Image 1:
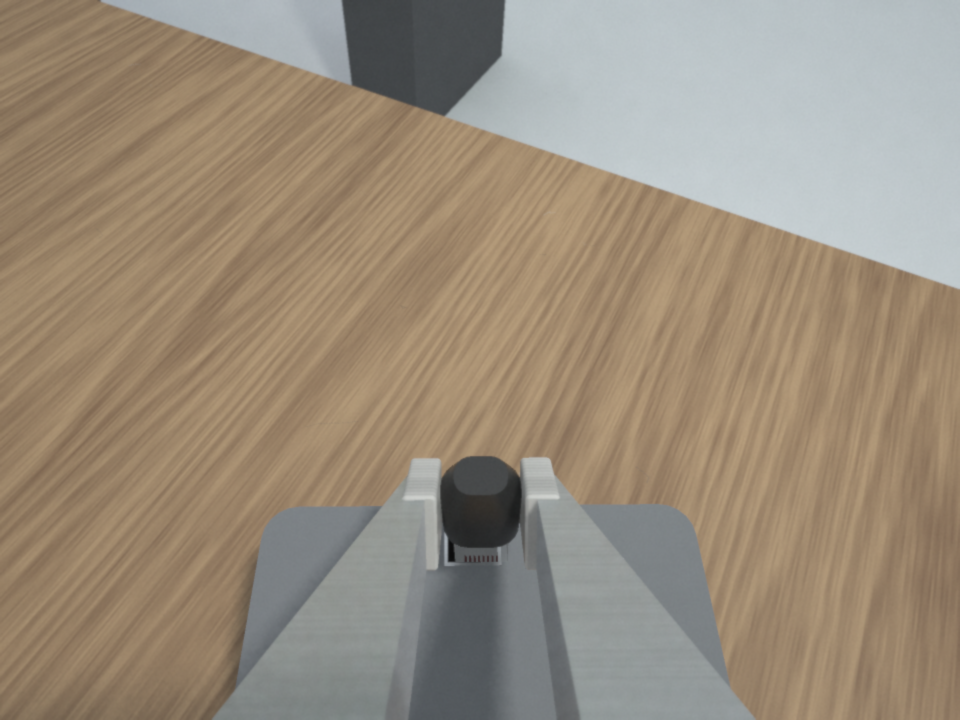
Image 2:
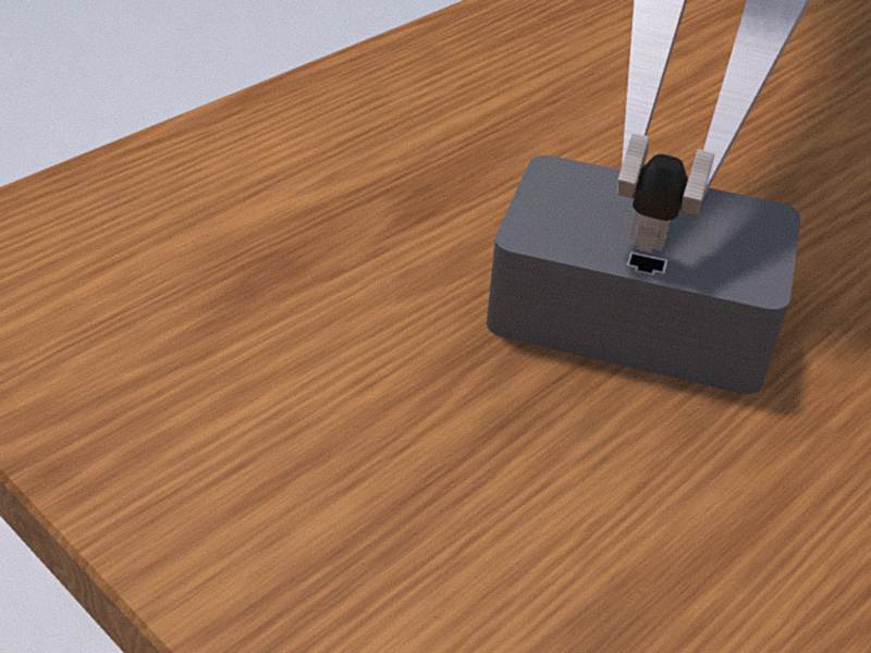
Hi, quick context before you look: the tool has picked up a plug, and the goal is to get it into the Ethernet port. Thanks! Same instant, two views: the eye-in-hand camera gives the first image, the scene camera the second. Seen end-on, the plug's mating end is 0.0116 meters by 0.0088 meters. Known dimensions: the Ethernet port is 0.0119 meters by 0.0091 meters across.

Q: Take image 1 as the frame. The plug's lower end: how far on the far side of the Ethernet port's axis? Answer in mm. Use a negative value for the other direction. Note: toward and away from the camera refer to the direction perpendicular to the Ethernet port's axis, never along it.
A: -2
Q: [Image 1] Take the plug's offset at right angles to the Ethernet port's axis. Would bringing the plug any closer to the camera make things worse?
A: Yes
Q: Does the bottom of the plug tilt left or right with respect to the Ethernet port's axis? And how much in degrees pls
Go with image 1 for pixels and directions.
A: Right, 2.5°
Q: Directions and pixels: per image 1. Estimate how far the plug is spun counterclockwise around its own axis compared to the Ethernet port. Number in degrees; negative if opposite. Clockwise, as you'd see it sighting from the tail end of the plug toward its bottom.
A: -1.2
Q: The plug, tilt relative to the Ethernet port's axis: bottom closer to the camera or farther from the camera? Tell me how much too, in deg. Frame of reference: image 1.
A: Closer, 1.3°
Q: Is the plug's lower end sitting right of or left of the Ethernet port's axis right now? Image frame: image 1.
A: Right
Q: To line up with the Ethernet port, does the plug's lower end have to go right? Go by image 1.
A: No
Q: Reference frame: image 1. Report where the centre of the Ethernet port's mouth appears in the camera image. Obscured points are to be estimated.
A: (472, 548)
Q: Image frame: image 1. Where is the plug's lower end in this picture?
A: (481, 548)
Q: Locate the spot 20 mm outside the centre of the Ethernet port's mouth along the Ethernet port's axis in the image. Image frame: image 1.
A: (475, 512)
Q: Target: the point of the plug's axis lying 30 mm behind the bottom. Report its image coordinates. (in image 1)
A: (480, 485)
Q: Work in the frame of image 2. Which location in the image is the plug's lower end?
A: (646, 242)
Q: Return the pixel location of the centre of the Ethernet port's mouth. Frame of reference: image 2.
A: (647, 262)
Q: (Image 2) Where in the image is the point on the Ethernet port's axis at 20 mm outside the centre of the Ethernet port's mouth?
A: (656, 216)
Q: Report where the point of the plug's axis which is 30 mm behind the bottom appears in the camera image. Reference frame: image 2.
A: (665, 172)
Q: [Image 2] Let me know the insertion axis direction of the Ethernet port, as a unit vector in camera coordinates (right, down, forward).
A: [-0.05, 0.75, 0.65]
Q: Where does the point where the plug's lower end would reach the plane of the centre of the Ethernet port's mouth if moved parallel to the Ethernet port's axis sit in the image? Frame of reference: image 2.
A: (643, 257)
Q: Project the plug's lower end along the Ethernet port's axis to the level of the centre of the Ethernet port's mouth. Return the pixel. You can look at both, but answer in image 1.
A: (480, 559)
